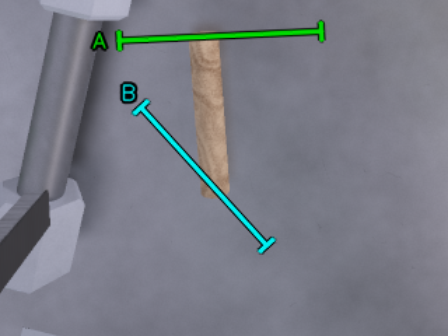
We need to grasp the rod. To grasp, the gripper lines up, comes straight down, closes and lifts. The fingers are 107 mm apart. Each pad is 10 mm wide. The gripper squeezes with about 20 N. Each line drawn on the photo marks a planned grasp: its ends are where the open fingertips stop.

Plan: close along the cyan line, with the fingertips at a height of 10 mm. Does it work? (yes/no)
no
